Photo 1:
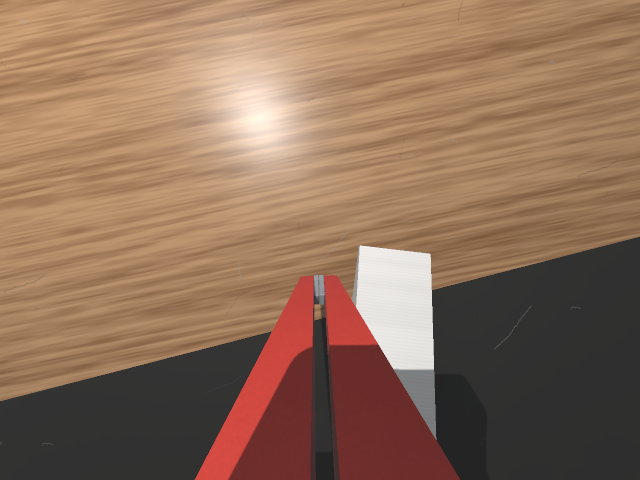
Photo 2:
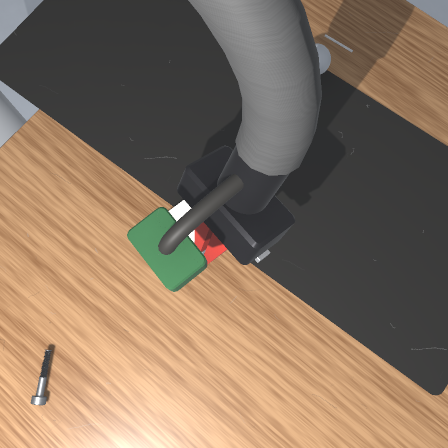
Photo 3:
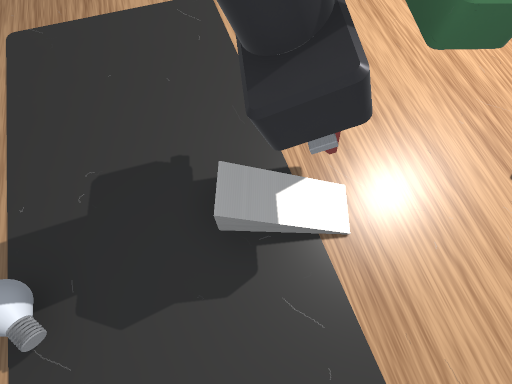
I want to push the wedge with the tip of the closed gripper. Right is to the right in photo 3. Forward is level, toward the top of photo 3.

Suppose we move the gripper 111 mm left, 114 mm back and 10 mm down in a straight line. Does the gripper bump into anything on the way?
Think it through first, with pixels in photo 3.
Path of the gripper's tip: (330, 145) to (195, 280)
Height above the table: 32 mm to 22 mm
After 72 mm, a finger hits the wedge at (271, 192).
Answer: Yes
